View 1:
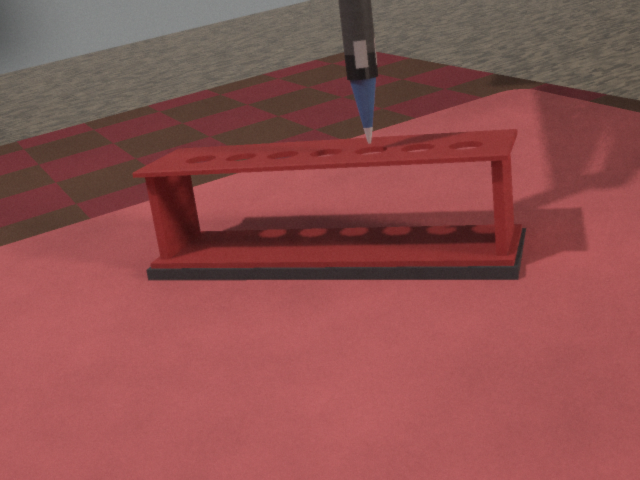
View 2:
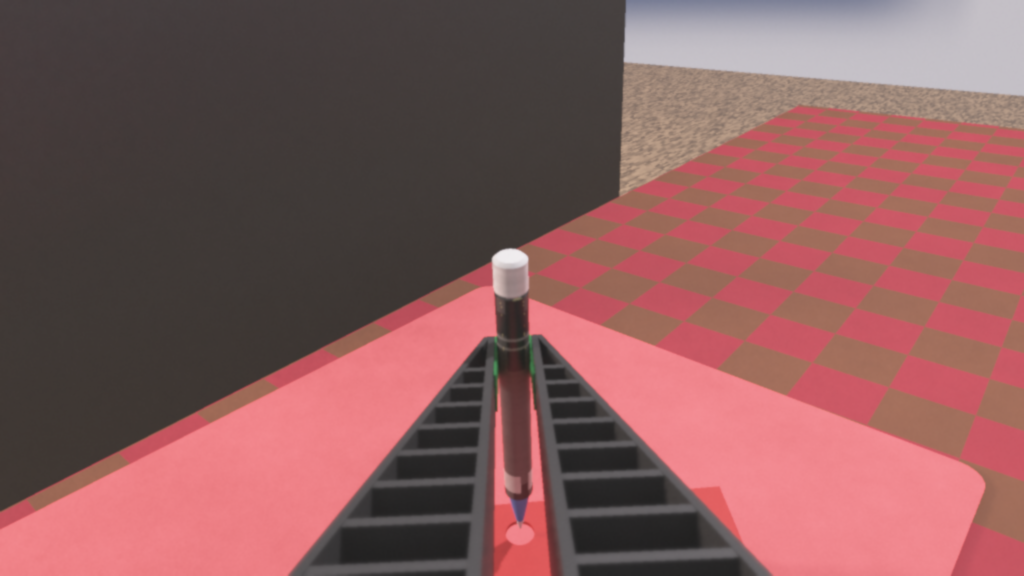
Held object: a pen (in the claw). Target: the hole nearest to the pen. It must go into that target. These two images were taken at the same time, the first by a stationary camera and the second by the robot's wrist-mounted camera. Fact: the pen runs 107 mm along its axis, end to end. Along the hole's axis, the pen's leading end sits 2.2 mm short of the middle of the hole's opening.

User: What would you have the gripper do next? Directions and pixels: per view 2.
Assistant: It's lined up and straight, so push it straight in.
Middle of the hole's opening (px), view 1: (371, 150)
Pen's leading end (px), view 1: (369, 143)
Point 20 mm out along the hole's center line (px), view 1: (364, 82)
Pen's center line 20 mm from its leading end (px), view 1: (362, 75)
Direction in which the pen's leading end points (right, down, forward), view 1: [0.12, 0.94, 0.31]
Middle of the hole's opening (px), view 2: (520, 532)
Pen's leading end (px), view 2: (520, 528)
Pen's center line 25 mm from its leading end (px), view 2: (518, 477)
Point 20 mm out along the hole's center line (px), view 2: (518, 492)
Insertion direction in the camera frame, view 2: [0.02, 0.84, 0.54]
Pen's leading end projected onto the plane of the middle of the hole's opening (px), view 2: (520, 532)
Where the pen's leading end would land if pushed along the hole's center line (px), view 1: (370, 150)
